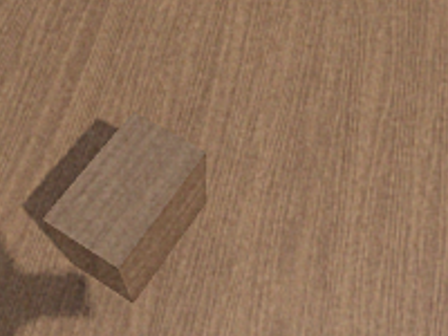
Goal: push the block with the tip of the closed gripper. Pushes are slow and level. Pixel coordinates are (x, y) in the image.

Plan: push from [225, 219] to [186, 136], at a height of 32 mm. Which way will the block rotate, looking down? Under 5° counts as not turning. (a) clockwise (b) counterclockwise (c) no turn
b
